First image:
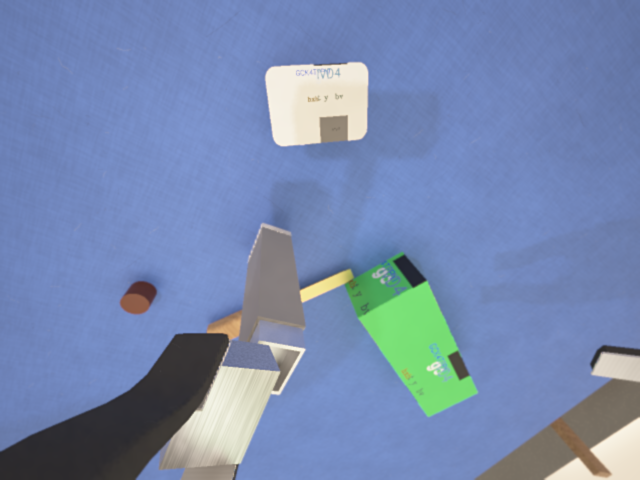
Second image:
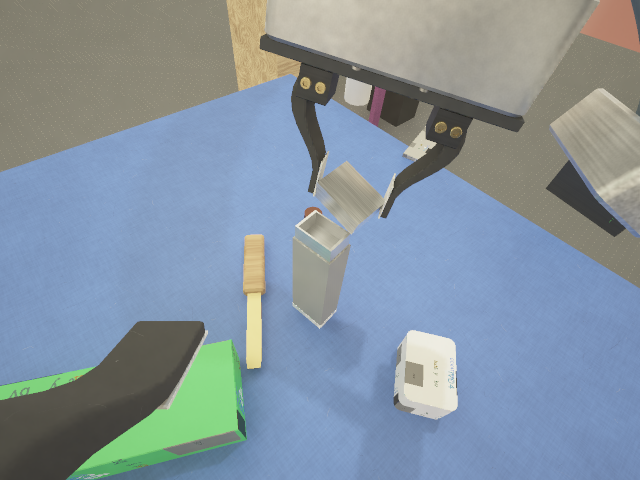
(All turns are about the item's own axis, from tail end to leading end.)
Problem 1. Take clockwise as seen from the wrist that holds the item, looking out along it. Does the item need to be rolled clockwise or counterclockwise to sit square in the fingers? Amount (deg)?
Counterclockwise, 28°
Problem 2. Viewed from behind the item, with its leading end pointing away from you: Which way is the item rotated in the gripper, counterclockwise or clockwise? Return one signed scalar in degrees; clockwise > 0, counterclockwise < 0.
28
